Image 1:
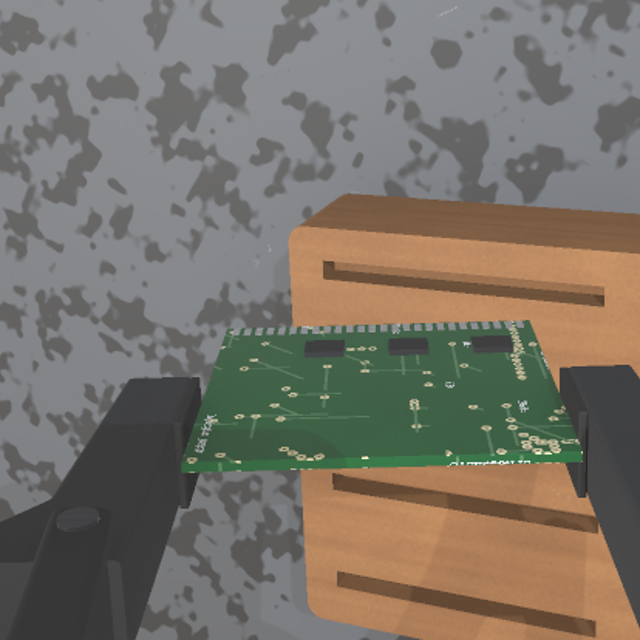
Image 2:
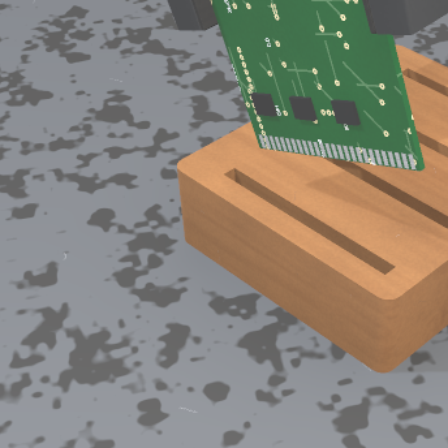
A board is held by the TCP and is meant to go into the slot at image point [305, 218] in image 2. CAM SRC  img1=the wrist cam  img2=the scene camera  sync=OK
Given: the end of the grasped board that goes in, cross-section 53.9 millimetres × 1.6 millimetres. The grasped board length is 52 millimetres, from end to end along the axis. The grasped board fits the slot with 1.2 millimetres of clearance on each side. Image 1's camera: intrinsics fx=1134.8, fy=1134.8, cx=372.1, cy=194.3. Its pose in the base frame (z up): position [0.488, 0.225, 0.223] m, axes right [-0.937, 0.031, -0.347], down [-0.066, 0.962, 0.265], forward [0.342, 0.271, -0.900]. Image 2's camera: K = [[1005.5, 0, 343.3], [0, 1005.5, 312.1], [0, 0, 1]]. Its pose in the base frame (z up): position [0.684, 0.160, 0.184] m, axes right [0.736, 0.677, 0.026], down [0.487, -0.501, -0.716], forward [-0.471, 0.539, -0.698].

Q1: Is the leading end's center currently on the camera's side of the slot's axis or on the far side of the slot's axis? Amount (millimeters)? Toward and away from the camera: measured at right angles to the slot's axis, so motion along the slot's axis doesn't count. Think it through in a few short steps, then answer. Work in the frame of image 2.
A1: Image 2: leading end at (336, 157), slot at (305, 218)
Image 1: leading end at (378, 328), slot at (457, 282)
Let g be the gap along the axis, d the offset away from image 2's camera, and s the offset to the right in image 2
s ≈ 7.2 mm
In image 2 it looks 14.0 mm out along the axis: 0.78 g + 0.63 d - 0.01 s = 14.0
In image 1 it looks -5.6 mm across the axis (right is positive): 0.99 d - 0.16 s = -5.6
Solving: g = 21.7 mm, d = -4.5 mm
So: camera's side, 4.5 mm
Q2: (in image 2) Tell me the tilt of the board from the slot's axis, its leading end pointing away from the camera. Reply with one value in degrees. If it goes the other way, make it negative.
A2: -13
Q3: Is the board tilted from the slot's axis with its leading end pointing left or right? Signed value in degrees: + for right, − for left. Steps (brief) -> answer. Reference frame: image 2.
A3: Leading end at (336, 157)
30 mm back along its center line: (299, 33)
If it were straight, that would be at (339, 41)
The difference has a component of 39.7 px left
At about 4.67 px/mm, that's 39.7 / 4.67 = 8.5 mm
Its back end leans asin(8.5 / 30) = 16° that way, so its leading end points right
So: 16
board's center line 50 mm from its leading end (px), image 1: (382, 456)
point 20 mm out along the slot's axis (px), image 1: (425, 320)
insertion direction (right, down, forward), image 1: [0.35, -0.26, 0.90]
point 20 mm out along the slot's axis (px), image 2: (305, 152)
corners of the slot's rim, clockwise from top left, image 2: (223, 174), (234, 168), (396, 266), (385, 274)
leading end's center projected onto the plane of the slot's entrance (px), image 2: (334, 230)
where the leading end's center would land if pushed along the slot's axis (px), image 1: (416, 287)
